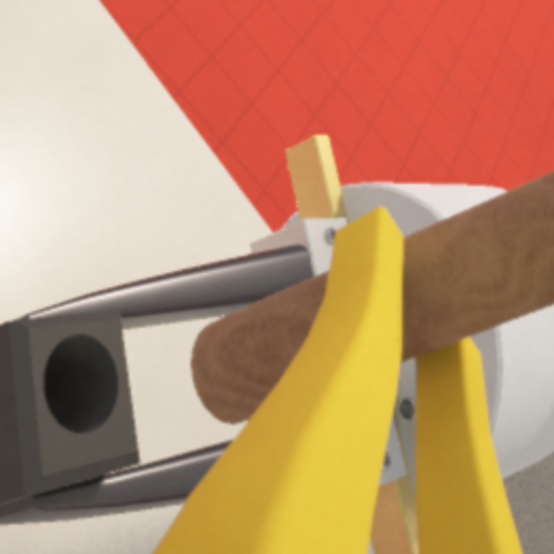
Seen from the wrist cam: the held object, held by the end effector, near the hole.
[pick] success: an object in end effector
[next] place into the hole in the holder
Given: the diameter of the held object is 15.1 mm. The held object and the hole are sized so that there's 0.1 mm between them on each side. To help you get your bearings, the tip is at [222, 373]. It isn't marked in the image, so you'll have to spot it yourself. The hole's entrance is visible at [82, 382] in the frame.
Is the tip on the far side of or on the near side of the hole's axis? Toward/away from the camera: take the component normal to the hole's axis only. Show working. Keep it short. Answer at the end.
Tip at [222, 373], hole at [82, 382]
Gap along the axis ≈ 27.6 mm
Pushed straight in, it lands at [96, 416]
Its miss has a component of 7.2 px to the far side
Scale that way ≈ 5.0 px/mm
Offset = 7.2 / 5.0 = 1.4 mm
Final answer: Far side

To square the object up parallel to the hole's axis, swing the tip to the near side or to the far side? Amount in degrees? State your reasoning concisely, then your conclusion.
If it were straight, the object would be seen about 49° from end-on
It's seen about 47° from end-on
Its tail end leans 49 - 47 = 2° to the near side, so its tip points to the far side
Final answer: 2° to the near side

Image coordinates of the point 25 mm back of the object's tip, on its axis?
[349, 321]

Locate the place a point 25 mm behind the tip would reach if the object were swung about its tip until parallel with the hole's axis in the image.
[354, 327]
